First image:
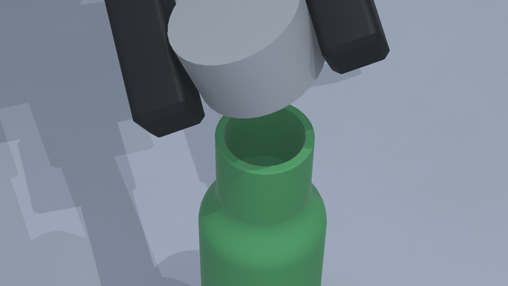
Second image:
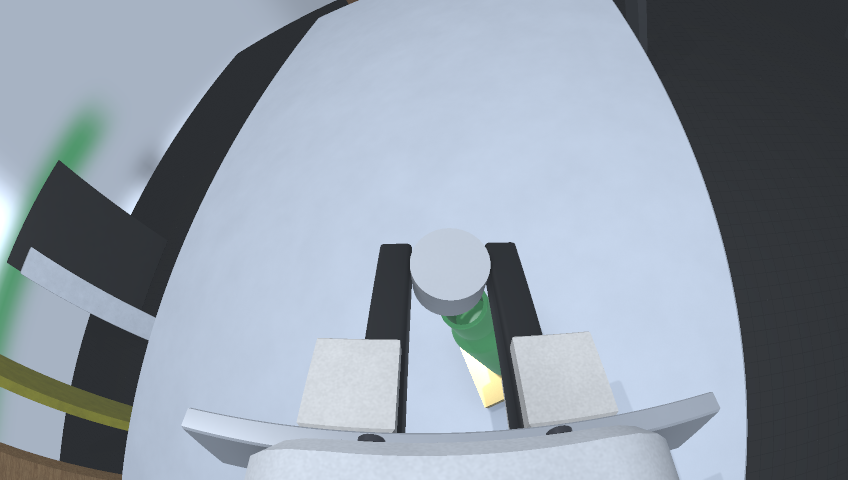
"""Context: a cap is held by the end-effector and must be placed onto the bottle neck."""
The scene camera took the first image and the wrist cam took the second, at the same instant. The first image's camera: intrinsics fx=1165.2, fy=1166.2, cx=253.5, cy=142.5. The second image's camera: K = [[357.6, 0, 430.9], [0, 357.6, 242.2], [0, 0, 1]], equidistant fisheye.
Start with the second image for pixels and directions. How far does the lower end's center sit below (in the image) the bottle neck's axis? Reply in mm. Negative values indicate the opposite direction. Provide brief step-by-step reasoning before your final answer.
Lower end at (448, 282), bottle neck at (463, 305)
Gap along the axis ≈ 21.2 mm
Pushed straight on, it lands at (465, 302)
Its miss has a component of 2.3 px up in the image
Scale that way ≈ 2.28 px/mm
Offset = 2.3 / 2.28 = 1.0 mm
Answer: -1.0
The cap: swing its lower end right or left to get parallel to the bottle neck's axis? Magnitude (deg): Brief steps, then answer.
Lower end at (448, 282)
10 mm back along its center line: (449, 269)
If it were straight, that would be at (438, 270)
The difference has a component of 10.3 px right
At about 2.88 px/mm, that's 10.3 / 2.88 = 3.6 mm
Its upper end leans asin(3.6 / 10) = 21° that way, so its lower end points left
Answer: Right, 21 degrees
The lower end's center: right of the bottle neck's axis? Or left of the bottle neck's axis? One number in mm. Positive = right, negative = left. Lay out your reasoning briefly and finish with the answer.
Lower end at (448, 282), bottle neck at (463, 305)
Gap along the axis ≈ 21.2 mm
Pushed straight on, it lands at (465, 302)
Its miss has a component of 2.4 px right
Scale that way ≈ 2.38 px/mm
Offset = 2.4 / 2.38 = 1.0 mm
Answer: 1.0
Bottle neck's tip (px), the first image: (264, 134)
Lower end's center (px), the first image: (262, 65)
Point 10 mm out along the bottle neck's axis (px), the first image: (265, 101)
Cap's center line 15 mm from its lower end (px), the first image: (233, 12)
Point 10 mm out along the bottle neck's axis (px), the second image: (455, 296)
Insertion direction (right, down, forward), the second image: [0.37, 0.48, 0.80]
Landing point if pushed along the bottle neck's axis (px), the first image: (260, 138)
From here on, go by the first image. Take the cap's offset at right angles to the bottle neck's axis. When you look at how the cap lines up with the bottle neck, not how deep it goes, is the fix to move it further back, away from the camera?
Yes
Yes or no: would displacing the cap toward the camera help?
No
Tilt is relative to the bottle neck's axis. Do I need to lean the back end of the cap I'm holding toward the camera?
No.
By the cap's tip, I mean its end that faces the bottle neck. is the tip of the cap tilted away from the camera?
yes
